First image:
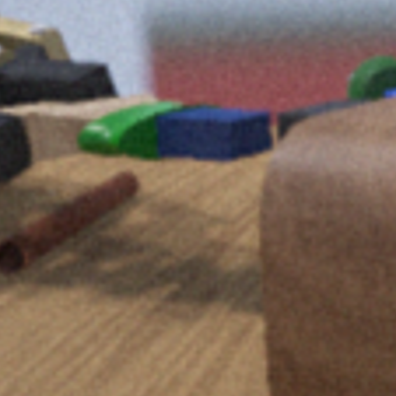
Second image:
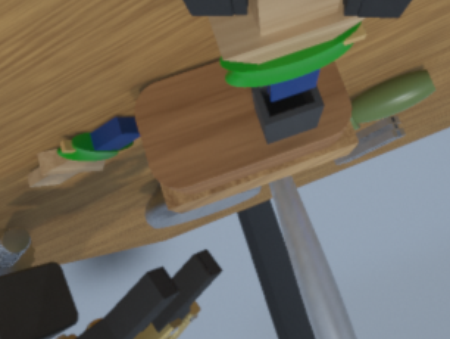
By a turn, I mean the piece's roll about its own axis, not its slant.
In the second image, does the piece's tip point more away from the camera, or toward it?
Away

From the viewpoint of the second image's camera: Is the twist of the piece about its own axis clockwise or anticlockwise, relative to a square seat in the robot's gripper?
Anticlockwise

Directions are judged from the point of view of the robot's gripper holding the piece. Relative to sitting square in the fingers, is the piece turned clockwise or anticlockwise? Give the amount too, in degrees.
20° anticlockwise

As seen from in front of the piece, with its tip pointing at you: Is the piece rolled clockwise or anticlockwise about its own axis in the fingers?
Clockwise
